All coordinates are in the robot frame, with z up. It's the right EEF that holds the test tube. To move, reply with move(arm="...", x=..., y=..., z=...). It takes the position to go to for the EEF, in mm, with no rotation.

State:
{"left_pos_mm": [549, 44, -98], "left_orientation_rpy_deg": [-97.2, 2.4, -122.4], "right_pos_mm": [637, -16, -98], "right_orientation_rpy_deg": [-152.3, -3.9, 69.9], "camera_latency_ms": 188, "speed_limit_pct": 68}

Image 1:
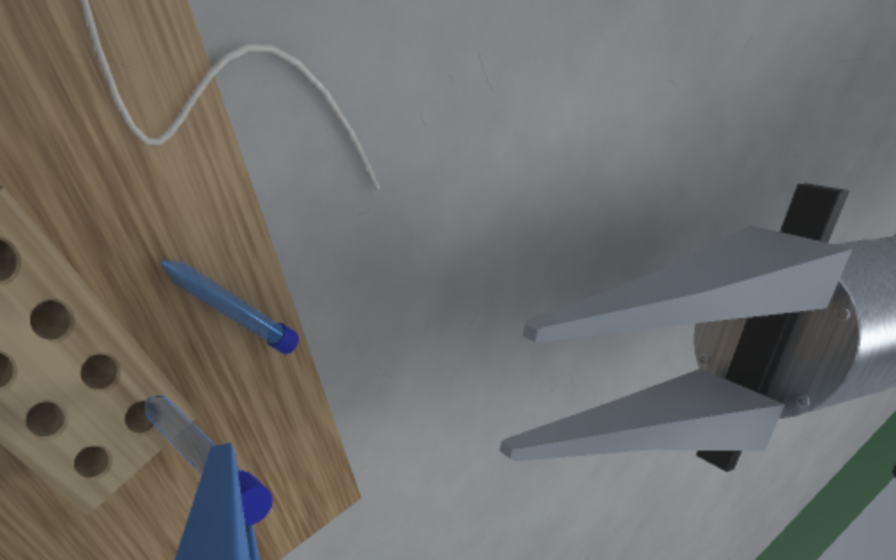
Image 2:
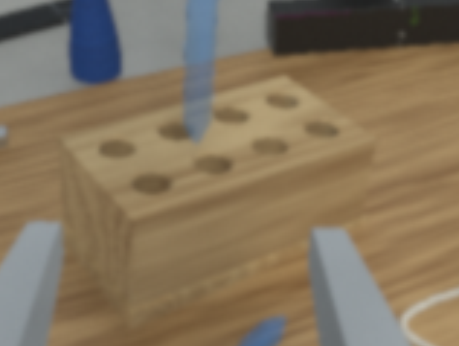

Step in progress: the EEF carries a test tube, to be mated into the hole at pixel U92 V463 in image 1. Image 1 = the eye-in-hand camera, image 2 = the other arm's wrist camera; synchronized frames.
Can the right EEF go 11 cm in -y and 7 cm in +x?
move(arm="right", x=707, y=-126, z=-98)
